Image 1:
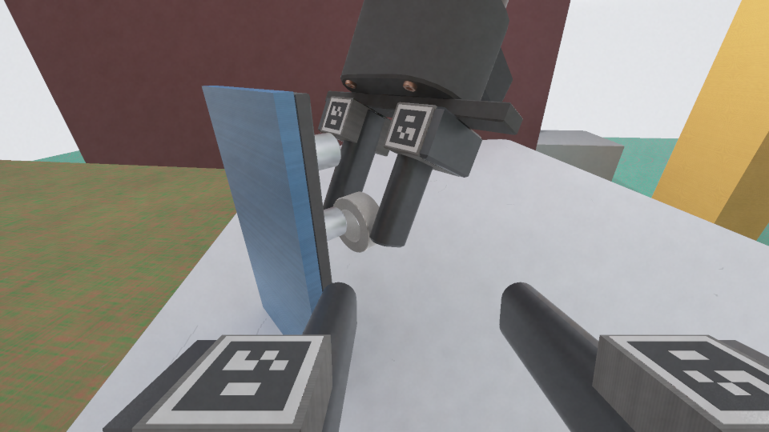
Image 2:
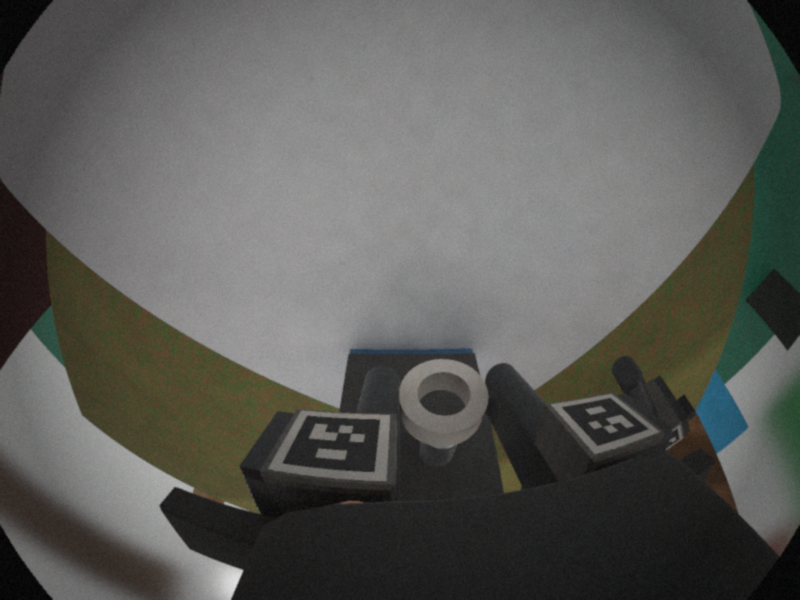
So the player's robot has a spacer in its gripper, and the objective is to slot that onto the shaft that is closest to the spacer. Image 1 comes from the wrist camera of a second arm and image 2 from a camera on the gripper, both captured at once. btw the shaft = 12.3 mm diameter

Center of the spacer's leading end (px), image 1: (349, 225)
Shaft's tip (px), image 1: (339, 220)
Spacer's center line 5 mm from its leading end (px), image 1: (358, 222)
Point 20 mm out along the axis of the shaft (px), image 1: (375, 206)
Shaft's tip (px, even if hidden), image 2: (442, 430)
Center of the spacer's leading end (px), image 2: (441, 409)
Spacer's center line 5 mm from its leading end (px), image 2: (442, 401)
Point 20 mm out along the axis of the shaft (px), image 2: (451, 395)
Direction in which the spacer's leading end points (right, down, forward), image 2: [0.04, 0.79, 0.61]
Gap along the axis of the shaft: 4.9 mm
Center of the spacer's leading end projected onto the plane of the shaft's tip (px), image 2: (439, 417)
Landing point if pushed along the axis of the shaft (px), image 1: (340, 229)

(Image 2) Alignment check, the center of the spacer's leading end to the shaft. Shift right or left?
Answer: Right

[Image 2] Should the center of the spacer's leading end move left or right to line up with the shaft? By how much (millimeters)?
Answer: Right, 1.8 mm

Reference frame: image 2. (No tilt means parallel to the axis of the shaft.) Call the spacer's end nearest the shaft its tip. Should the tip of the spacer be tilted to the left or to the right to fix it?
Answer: The tip should be tilted to the left.

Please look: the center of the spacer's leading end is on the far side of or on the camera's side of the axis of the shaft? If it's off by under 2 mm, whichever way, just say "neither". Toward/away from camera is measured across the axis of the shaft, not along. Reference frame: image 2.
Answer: Far side

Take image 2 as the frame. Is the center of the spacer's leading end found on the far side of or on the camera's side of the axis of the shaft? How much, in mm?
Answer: Far side, 4.5 mm

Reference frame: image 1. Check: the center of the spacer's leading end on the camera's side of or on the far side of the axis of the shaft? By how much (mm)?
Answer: Far side, 2.9 mm
